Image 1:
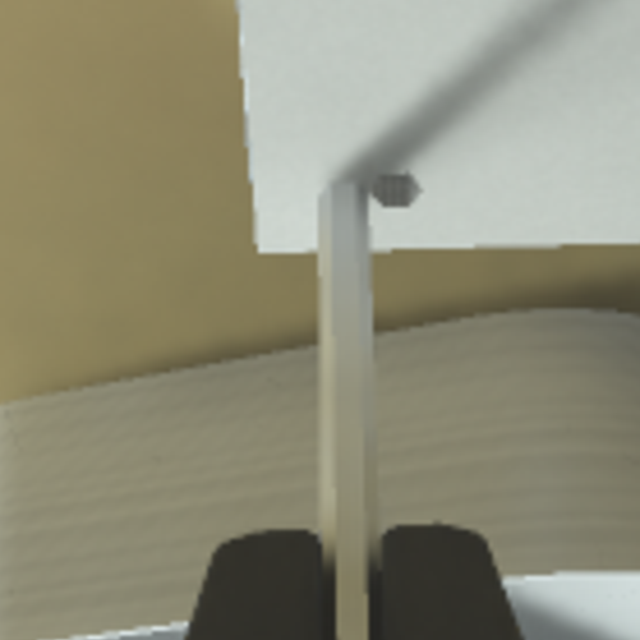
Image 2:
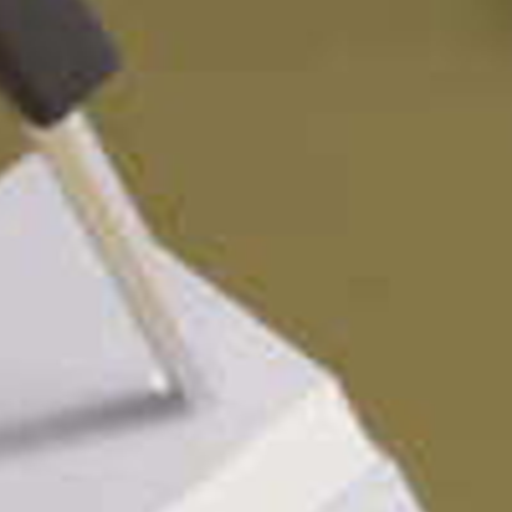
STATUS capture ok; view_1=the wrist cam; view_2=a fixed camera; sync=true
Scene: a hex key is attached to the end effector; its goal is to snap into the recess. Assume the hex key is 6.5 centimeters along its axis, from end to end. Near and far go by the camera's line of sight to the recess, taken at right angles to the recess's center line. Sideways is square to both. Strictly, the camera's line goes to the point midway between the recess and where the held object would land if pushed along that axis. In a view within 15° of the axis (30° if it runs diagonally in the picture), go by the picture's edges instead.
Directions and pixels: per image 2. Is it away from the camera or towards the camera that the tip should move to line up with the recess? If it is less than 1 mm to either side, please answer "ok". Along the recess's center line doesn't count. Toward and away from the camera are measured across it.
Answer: Away
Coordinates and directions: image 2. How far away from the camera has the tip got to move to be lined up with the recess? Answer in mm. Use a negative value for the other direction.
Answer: 4
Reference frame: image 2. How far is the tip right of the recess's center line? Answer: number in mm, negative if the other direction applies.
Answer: 1
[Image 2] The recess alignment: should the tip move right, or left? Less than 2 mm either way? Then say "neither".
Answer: neither
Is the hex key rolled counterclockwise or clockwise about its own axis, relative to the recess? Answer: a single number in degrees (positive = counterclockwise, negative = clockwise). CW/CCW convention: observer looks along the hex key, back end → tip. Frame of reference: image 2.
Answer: 0
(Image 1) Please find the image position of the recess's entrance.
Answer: x=396, y=190
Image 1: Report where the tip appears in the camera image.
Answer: x=343, y=194
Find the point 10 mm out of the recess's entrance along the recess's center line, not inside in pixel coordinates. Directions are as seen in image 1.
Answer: x=400, y=285
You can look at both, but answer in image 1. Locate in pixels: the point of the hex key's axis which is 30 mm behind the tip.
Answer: x=350, y=510
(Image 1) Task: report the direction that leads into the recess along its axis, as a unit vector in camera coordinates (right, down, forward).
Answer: [-0.09, -0.70, 0.71]
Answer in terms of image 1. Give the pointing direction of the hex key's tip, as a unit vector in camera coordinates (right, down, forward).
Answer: [-0.09, -0.70, 0.71]
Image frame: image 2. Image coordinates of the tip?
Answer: x=206, y=394
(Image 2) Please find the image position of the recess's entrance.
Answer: x=175, y=373
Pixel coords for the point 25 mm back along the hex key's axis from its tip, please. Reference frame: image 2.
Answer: x=69, y=150
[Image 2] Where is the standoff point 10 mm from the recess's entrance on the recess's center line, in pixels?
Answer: x=121, y=278
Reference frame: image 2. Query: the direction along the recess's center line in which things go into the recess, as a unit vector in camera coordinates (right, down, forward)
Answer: [0.35, 0.63, 0.69]
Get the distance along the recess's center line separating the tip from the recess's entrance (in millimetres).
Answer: 0 mm
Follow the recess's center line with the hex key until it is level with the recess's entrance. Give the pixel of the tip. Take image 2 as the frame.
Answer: x=207, y=395
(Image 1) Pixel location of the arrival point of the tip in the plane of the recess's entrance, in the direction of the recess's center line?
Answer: x=343, y=193
